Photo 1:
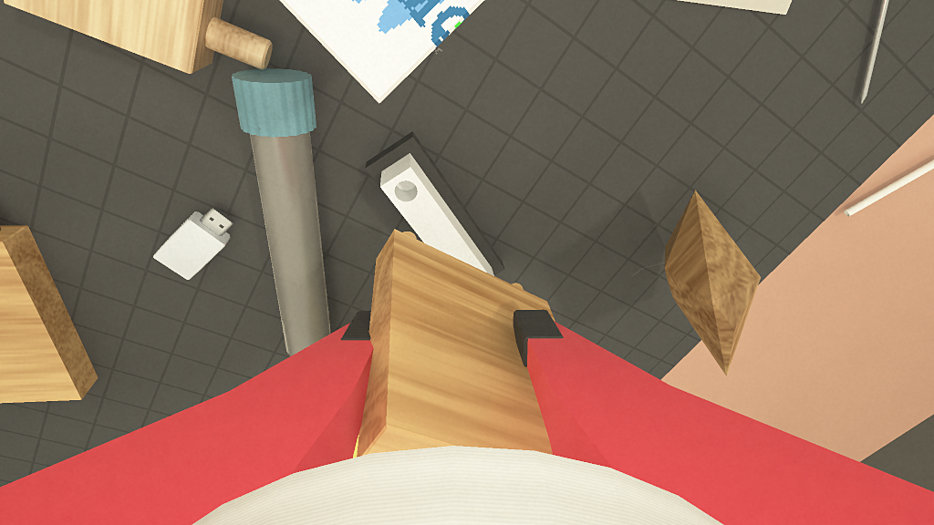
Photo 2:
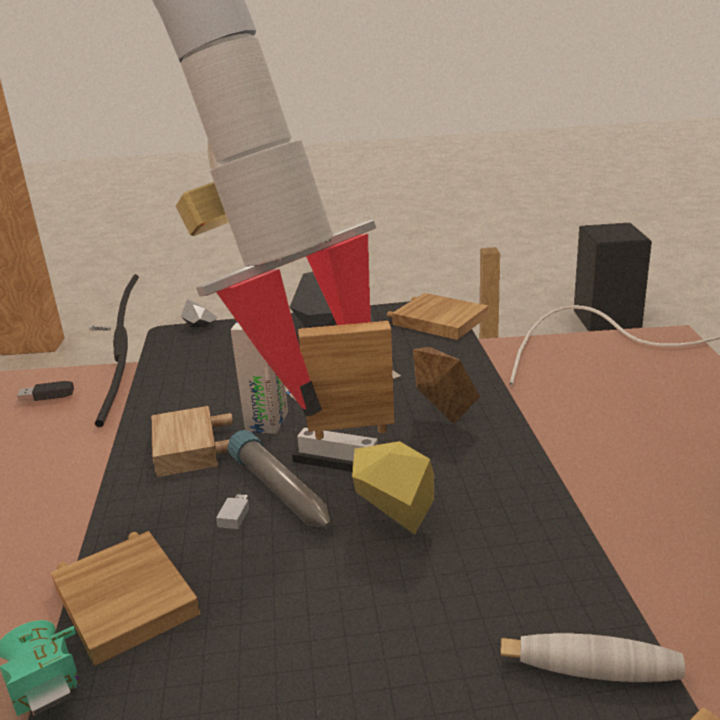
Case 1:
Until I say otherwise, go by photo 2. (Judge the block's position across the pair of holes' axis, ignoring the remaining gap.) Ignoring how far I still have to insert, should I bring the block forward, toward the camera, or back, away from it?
I should bring it back.
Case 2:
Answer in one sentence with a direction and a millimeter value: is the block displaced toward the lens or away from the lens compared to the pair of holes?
It is displaced 2.9 mm toward the lens.
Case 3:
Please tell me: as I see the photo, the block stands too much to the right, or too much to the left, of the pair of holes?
Too much to the right
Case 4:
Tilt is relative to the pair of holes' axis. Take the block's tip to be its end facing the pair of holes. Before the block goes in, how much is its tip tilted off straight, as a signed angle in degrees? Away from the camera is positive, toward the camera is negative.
+2°
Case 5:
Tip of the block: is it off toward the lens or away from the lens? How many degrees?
Away from the lens, 2°
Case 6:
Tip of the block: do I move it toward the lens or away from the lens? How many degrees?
Toward the lens, 2°
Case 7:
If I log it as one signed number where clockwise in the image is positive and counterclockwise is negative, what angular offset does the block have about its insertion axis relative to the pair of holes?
-26°
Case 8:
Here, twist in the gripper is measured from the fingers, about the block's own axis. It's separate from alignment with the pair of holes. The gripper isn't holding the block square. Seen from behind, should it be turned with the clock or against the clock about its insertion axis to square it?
It should be turned against the clock.
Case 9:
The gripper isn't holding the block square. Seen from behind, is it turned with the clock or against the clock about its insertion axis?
It's turned with the clock.
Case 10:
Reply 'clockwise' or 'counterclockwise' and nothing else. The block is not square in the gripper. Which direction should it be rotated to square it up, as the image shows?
counterclockwise
